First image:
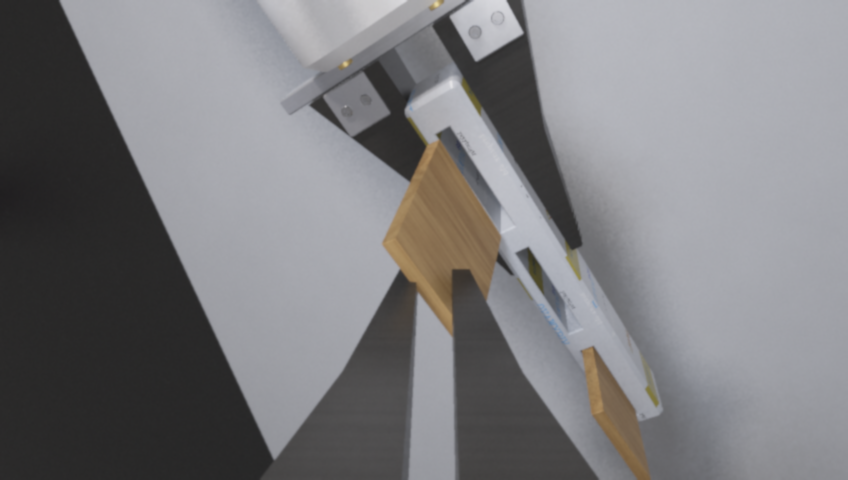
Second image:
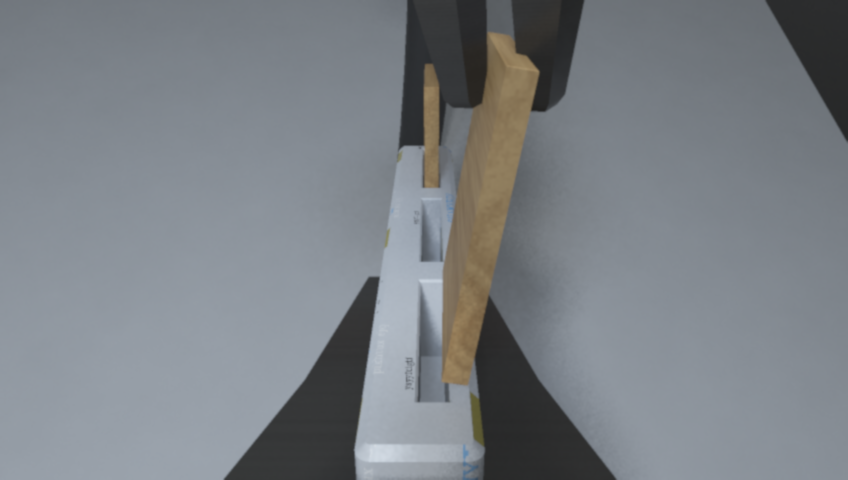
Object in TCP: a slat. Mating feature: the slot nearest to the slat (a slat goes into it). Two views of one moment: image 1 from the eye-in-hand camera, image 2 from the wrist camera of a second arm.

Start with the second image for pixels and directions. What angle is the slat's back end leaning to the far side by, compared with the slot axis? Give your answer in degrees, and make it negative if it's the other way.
0.6
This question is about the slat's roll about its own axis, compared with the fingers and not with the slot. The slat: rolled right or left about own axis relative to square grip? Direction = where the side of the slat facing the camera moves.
Right
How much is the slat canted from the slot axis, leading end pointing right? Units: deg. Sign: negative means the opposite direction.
-9.0
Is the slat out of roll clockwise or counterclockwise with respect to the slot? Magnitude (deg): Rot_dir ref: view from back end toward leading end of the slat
1.4 degrees clockwise
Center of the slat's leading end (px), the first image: (466, 191)
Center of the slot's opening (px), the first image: (476, 182)
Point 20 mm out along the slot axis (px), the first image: (474, 211)
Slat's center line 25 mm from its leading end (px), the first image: (451, 236)
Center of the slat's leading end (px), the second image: (453, 320)
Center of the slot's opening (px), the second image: (432, 331)
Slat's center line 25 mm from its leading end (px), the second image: (476, 206)
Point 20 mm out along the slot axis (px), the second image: (433, 242)
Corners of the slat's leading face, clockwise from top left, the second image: (442, 270), (461, 273), (467, 386), (441, 382)
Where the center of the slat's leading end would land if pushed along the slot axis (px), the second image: (452, 330)
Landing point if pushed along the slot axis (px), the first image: (466, 188)
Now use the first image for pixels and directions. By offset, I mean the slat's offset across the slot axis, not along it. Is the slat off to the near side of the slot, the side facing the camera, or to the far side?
far
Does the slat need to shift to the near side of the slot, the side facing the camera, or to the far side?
near
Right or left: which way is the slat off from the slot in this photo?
It's off to the left.
